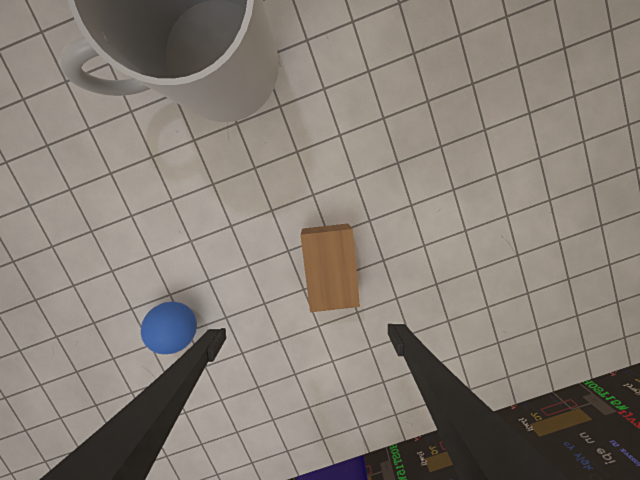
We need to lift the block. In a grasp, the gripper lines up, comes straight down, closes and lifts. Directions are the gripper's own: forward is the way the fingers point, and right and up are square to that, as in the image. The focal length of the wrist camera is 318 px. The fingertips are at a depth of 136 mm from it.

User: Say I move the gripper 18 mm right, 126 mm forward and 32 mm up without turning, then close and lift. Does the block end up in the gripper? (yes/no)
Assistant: no

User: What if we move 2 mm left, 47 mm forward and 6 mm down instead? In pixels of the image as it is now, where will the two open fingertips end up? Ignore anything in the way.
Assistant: [246, 304] and [365, 301]

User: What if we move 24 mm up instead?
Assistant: [221, 279] and [388, 275]
